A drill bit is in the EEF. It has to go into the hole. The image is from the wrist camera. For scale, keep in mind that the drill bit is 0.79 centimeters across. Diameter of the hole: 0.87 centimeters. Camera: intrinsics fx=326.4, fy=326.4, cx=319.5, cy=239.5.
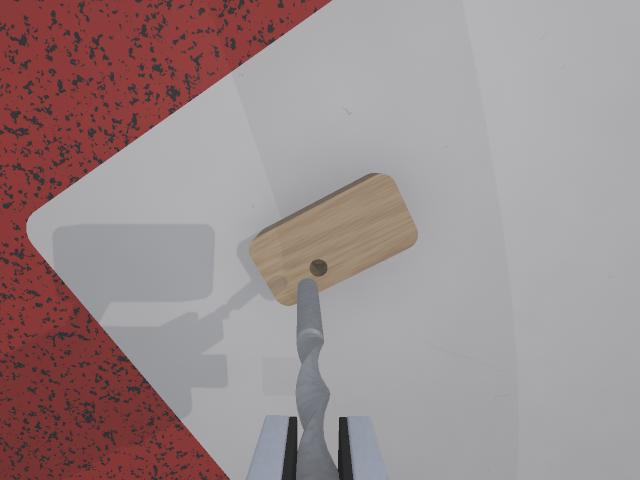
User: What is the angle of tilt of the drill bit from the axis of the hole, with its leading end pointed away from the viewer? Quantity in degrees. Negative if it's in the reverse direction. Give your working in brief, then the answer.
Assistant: If it were straight, the drill bit would be seen about 21° from end-on
It's seen about 25° from end-on
Its rear end leans 25 - 21 = 4° away from the viewer, so its leading end points toward the viewer
Answer: -4
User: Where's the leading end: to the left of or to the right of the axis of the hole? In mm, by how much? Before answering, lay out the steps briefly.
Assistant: Leading end at (307, 286), hole at (318, 267)
Gap along the axis ≈ 28.0 mm
Pushed straight in, it lands at (309, 265)
Its miss has a component of 8.8 px to the left
Scale that way ≈ 2.1 px/mm
Offset = 8.8 / 2.1 = 4.2 mm
Answer: 4.2 mm left
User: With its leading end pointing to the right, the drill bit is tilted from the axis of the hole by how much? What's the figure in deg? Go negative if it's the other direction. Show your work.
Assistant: Leading end at (307, 286)
50 mm back along its center line: (311, 374)
If it were straight, that would be at (299, 361)
The difference has a component of 13.4 px to the right
At about 4.1 px/mm, that's 13.4 / 4.1 = 3.3 mm
Its rear end leans asin(3.3 / 50) = 4° that way, so its leading end points to the left
Answer: -4
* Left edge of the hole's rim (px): (309, 267)
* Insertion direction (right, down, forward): [0.00, -0.22, 0.98]
